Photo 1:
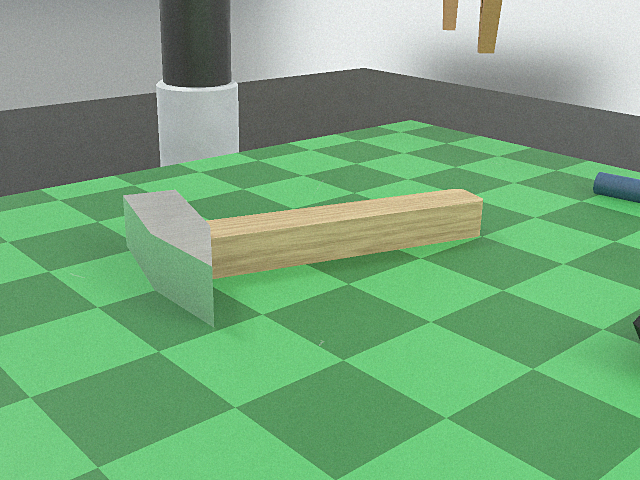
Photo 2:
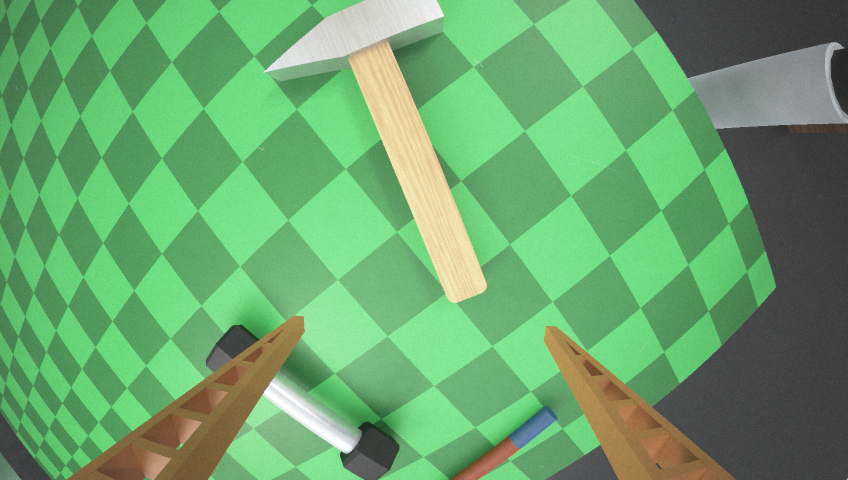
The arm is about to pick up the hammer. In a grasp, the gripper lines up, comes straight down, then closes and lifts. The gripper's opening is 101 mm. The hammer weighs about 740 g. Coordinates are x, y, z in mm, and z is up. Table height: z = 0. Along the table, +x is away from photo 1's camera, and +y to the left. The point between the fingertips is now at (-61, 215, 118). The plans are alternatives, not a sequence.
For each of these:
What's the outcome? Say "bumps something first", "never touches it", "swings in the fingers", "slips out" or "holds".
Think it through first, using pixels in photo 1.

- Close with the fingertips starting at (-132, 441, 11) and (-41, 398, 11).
Open fingertips: (20, 267) and (146, 210)
Their height above the table: 11 mm
Way in: clear.
Between the pads: nothing. They close 4 mm to the side of it.
Answer: never touches it

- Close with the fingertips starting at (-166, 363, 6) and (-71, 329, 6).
Open fingertips: (166, 309) and (255, 237)
Their height above the table: 6 mm
Way in: clear.
The fingers overlap it by 24 mm from their tips.
They meet a corner or a slope.
That's too steep for friction to hold.
Answer: slips out
